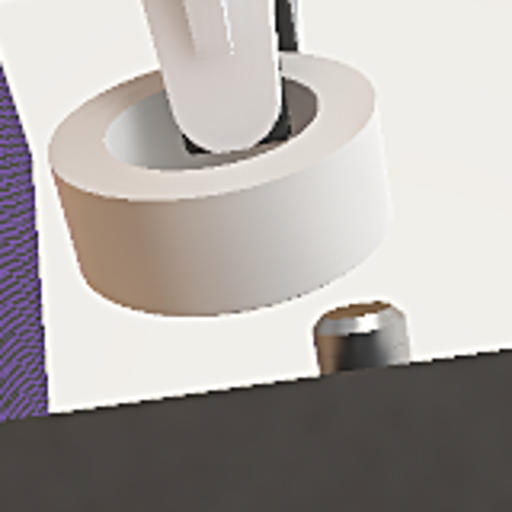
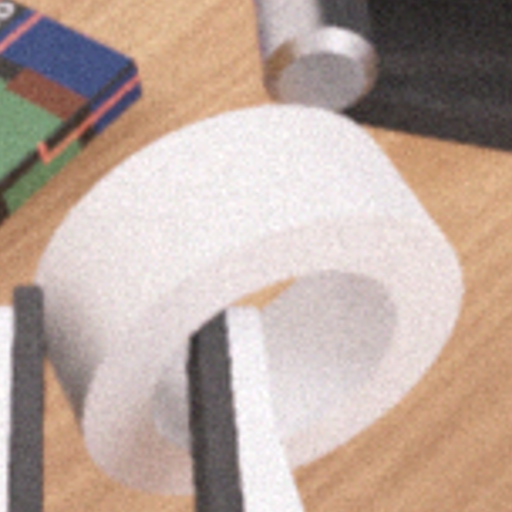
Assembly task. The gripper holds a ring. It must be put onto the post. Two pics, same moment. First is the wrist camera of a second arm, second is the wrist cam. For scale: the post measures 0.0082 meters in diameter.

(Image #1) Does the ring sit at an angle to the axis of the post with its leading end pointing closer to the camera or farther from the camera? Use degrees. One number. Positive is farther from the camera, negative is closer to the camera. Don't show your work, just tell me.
20
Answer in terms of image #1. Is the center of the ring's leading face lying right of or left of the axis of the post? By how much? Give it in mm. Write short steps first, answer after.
Leading end at x=236, y=233, post at x=356, y=310
Gap along the axis ≈ 6.9 mm
Pushed straight on, it lands at x=249, y=308
Its miss has a component of 104.7 px left
Scale that way ≈ 11.38 px/mm
Offset = 104.7 / 11.38 = 9.2 mm
Answer: left, 9.2 mm
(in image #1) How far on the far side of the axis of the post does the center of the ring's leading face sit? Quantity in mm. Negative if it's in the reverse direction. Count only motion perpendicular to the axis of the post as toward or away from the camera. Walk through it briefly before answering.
Image #1: leading end at x=236, y=233, post at x=356, y=310
Image #2: leading end at x=212, y=256, post at x=321, y=83
Let g be the gap along the axis, d the offset away from image #1's camera, and s the offset to the right in image #1
s ≈ -9.2 mm
In image #1 it looks 8.5 mm out along the axis: 0.98 g + 0.2 d + 0.01 s = 8.5
In image #2 it looks -9.6 mm across the axis (right is positive): -1.0 d + 0.07 s = -9.6
Solving: g = 6.9 mm, d = 9.0 mm
Answer: 9.0
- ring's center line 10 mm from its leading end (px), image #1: x=214, y=130
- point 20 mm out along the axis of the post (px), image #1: x=317, y=71
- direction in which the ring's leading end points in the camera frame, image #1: [0.13, 0.79, 0.60]
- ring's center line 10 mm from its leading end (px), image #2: x=269, y=356
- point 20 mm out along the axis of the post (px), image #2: x=354, y=307
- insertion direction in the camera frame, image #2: [0.00, -0.80, 0.61]
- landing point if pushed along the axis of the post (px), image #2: x=206, y=186
